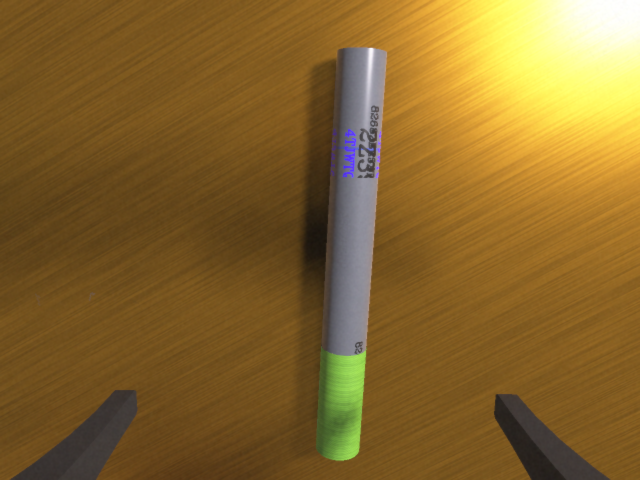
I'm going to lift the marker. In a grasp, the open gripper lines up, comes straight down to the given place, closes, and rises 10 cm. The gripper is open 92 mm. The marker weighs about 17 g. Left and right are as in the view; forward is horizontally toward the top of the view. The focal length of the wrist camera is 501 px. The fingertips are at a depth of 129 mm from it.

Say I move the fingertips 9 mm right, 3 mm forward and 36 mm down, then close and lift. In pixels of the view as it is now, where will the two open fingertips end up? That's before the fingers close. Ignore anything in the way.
(203, 334) and (484, 337)

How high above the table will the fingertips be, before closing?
22 mm

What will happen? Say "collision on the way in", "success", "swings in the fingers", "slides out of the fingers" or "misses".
misses
